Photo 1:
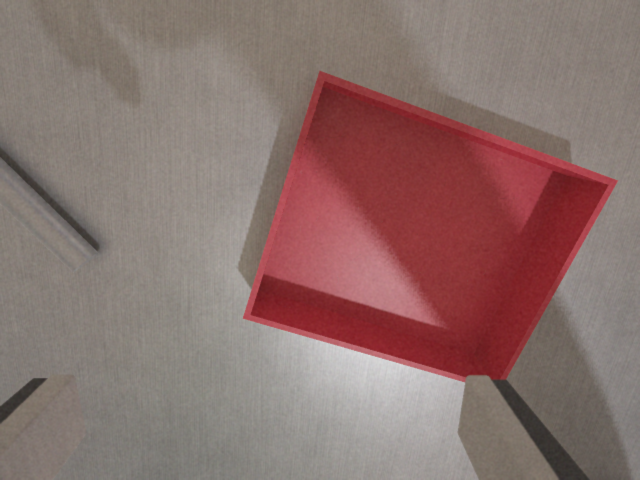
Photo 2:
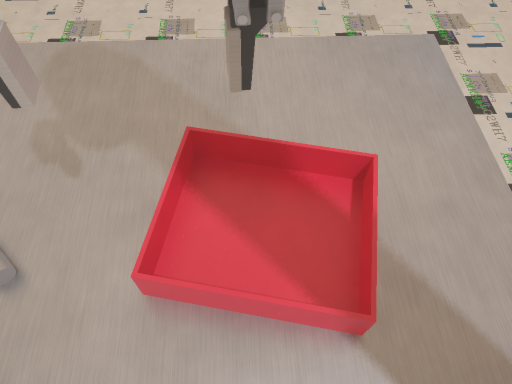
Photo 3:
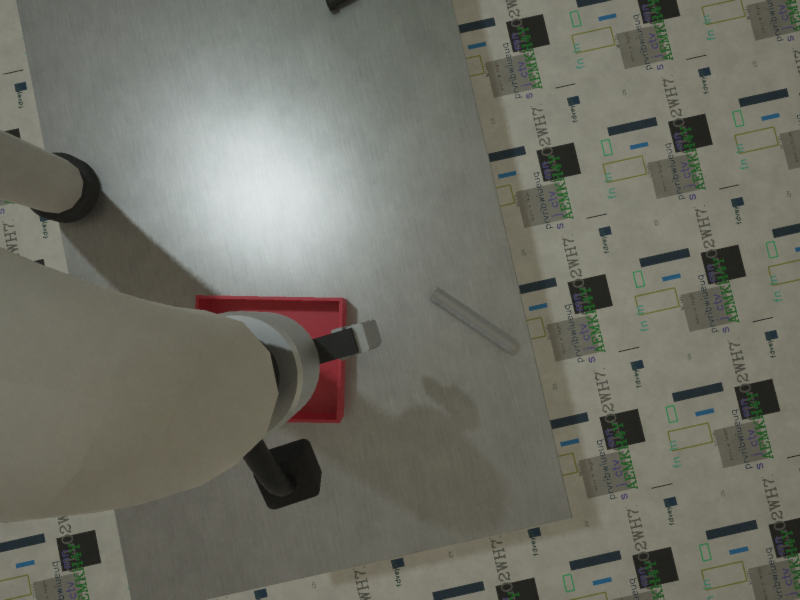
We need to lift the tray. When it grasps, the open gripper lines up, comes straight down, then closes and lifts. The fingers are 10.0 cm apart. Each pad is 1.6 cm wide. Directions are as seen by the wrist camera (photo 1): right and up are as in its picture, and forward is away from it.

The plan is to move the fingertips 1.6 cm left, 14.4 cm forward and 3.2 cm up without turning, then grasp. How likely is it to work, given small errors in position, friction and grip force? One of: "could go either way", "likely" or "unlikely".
likely

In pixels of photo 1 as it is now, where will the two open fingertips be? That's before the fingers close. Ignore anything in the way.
(197, 256) and (354, 258)

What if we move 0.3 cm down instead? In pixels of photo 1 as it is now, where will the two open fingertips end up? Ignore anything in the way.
(81, 415) and (460, 416)
